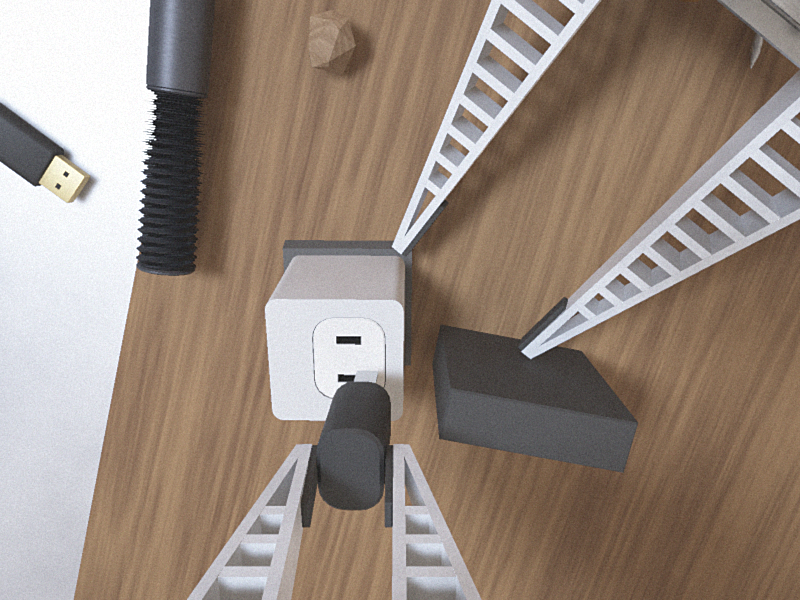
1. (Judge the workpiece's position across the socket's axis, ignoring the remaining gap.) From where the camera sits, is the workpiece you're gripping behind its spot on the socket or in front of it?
Behind
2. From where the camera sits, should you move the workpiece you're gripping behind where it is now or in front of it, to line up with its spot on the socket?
In front
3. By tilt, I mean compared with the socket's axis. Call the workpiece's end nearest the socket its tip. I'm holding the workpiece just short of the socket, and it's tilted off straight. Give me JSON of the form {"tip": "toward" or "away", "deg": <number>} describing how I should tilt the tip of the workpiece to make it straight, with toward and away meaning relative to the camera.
{"tip": "toward", "deg": 2.9}
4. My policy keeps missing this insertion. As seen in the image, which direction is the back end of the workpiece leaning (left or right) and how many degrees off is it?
Left, 2.3 degrees
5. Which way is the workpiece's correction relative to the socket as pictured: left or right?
Left
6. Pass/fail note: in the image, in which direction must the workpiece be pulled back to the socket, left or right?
Left
